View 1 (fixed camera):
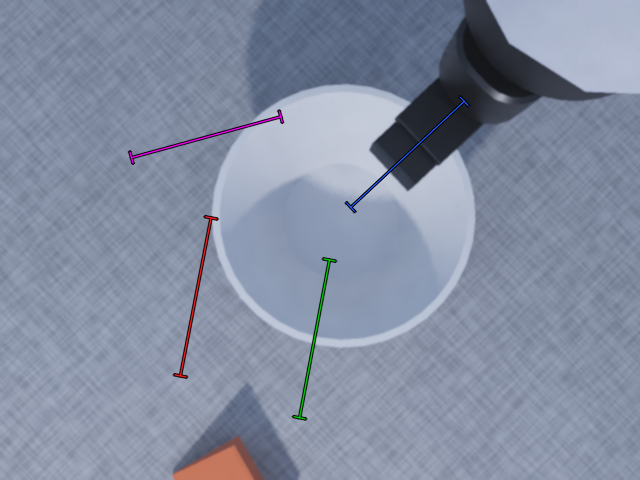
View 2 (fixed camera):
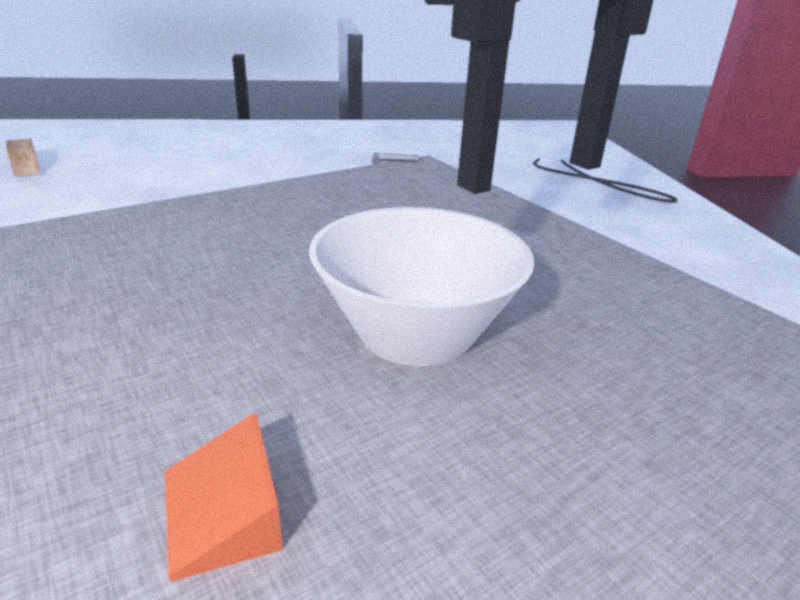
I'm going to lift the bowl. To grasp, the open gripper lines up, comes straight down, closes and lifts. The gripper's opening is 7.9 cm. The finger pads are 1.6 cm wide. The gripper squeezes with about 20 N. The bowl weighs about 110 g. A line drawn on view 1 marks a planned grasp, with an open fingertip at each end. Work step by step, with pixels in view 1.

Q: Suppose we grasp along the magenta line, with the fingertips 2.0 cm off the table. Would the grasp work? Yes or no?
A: Open fingertips: [131, 157] and [280, 116]
Way in: a finger hits the bowl at [299, 94].
Answer: No
